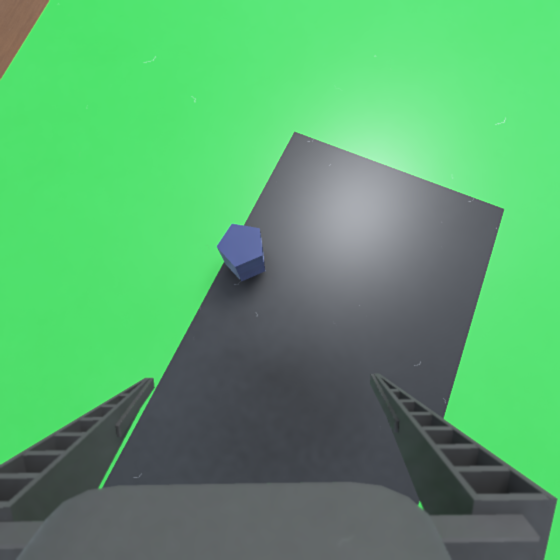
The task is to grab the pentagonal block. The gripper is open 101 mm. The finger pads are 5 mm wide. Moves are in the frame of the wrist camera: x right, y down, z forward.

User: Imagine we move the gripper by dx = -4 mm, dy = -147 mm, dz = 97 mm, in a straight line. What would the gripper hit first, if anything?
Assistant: Nothing

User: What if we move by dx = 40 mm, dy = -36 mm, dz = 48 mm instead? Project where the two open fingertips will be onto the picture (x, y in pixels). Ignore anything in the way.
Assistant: [249, 298] and [412, 295]

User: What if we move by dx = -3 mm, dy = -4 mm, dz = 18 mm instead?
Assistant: [162, 363] and [354, 360]

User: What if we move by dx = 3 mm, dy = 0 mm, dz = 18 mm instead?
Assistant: [172, 371] and [365, 368]
